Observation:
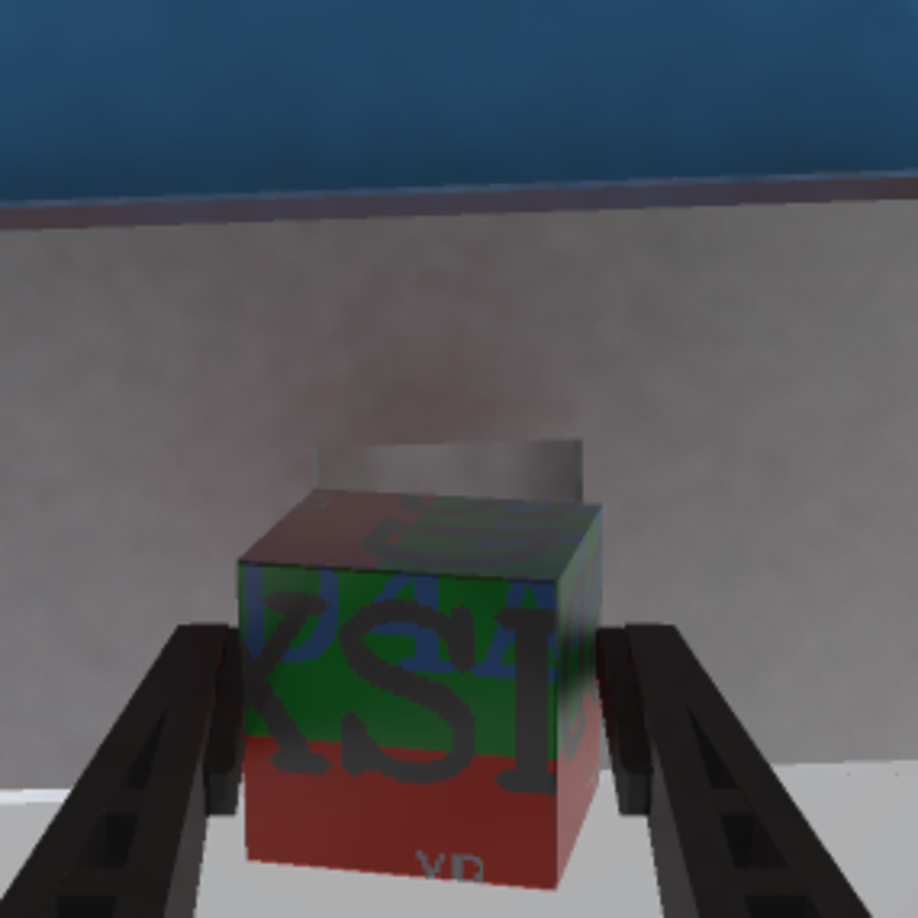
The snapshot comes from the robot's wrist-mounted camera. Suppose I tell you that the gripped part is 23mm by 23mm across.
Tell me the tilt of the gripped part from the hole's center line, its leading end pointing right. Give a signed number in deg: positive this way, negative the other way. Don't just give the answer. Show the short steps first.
Leading end at x=457, y=635
20 mm back along its center line: x=396, y=726
If it were straight, that would be at x=464, y=706
The difference has a component of 67.6 px left
At about 14.25 px/mm, that's 67.6 / 14.25 = 4.7 mm
Its rear end leans asin(4.7 / 20) = 14° that way, so its leading end points right
Answer: +14

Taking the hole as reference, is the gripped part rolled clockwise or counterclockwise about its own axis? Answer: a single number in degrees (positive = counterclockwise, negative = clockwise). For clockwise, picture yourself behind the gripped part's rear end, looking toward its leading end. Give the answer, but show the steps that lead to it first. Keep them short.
Across its leading end, its midline runs from x=318, y=625 to x=601, y=645
Matched to the hole, that would run from x=318, y=629 to x=601, y=640
So it's rolled about 2° clockwise
Answer: -2

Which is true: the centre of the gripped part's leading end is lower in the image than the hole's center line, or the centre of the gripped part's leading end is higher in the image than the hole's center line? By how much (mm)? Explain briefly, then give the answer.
Leading end at x=457, y=635, hole at x=451, y=575
Gap along the axis ≈ 31.5 mm
Pushed straight in, it lands at x=450, y=551
Its miss has a component of 24.5 px up in the image
Scale that way ≈ 10.37 px/mm
Offset = 24.5 / 10.37 = 2.4 mm
Answer: 2.4 mm higher
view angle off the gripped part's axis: 23 degrees
